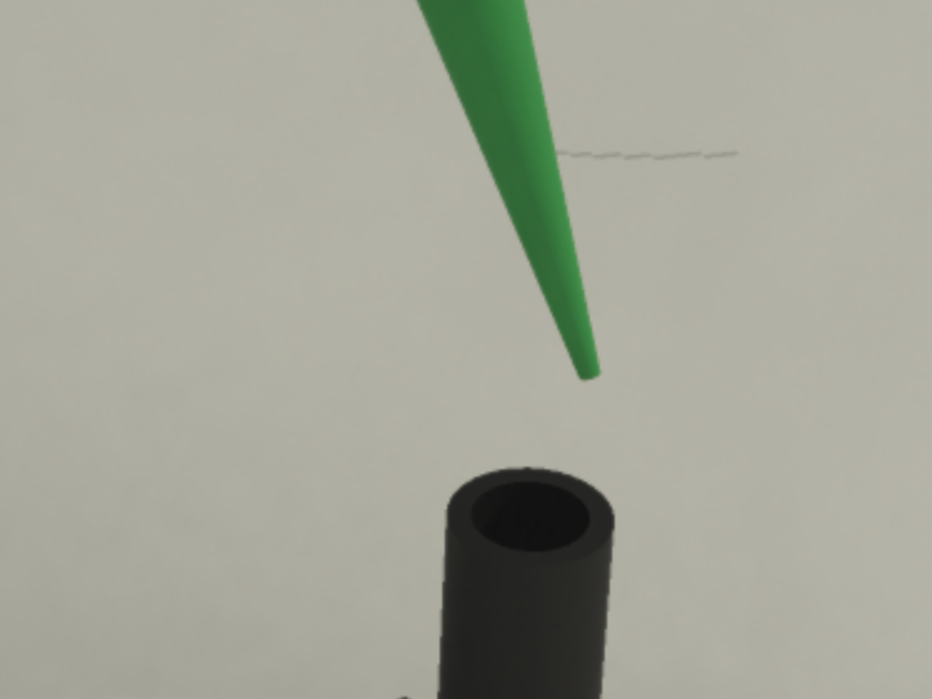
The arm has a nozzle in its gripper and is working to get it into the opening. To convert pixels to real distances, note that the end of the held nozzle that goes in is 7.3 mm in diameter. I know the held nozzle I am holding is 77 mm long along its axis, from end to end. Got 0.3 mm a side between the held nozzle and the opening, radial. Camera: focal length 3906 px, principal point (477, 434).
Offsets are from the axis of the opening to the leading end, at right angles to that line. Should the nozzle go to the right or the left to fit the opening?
It should go to the left.
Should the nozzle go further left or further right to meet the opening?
left
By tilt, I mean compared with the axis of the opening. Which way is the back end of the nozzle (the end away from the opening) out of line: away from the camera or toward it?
Away from the camera
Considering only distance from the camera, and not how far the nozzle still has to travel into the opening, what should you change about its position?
Move it farther from the camera
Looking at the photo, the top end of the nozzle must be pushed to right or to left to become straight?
right
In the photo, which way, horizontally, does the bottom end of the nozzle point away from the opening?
Right
